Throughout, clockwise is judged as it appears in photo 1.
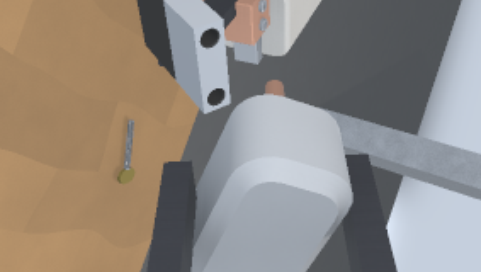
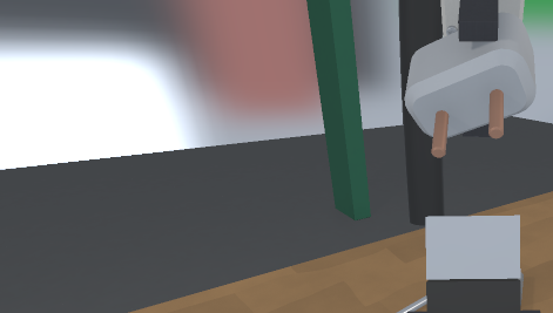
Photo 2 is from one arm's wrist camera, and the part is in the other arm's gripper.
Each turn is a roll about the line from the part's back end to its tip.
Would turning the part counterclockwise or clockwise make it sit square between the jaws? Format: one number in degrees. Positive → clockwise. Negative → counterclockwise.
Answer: -24
